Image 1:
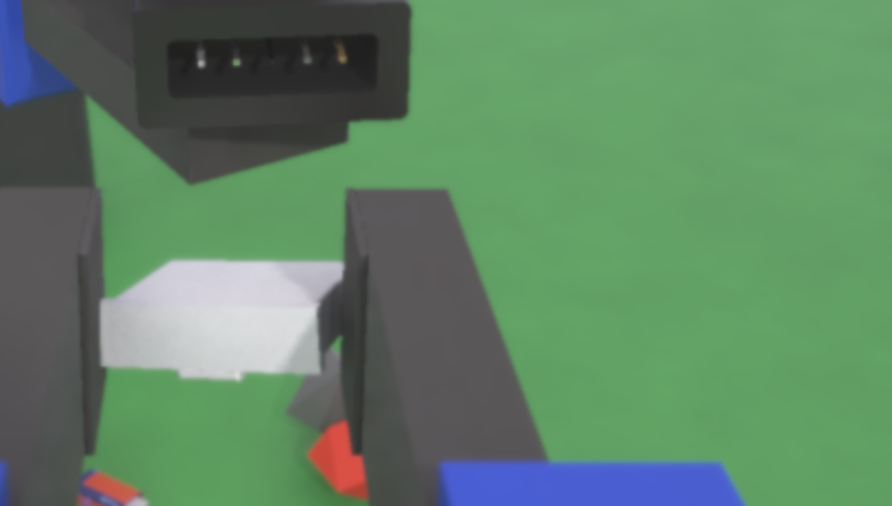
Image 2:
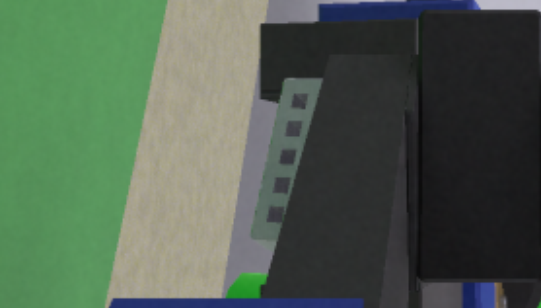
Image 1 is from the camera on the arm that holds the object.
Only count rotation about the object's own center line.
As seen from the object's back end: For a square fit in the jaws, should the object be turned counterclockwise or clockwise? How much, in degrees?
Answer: 4° clockwise
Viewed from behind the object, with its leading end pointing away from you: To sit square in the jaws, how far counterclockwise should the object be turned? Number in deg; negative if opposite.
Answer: -4
